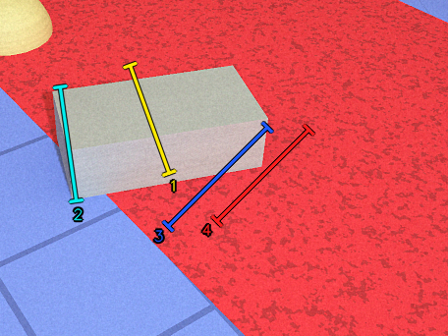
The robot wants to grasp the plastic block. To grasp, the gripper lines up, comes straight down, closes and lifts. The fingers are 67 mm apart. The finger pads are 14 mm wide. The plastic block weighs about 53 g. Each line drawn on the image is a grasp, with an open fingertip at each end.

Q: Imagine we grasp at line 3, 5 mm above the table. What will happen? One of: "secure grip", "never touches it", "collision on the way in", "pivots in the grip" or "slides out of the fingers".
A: slides out of the fingers
